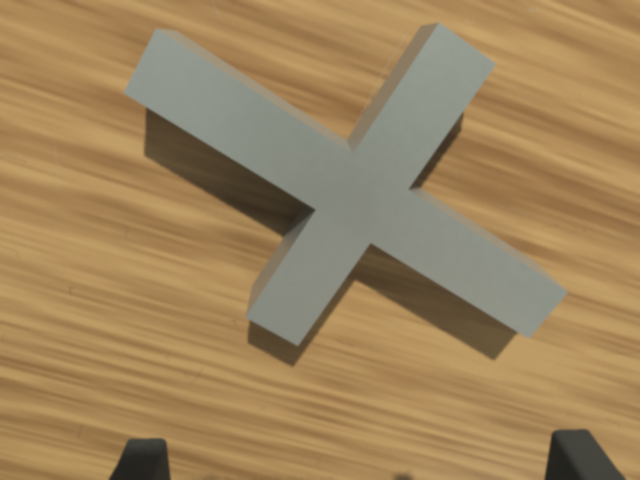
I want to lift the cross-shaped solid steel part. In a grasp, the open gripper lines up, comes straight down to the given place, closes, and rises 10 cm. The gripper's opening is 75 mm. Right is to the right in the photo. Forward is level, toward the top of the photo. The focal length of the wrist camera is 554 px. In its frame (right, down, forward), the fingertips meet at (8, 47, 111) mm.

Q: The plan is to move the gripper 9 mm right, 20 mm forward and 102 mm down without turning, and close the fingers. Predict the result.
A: A finger hits the cross-shaped solid steel part on the way in.
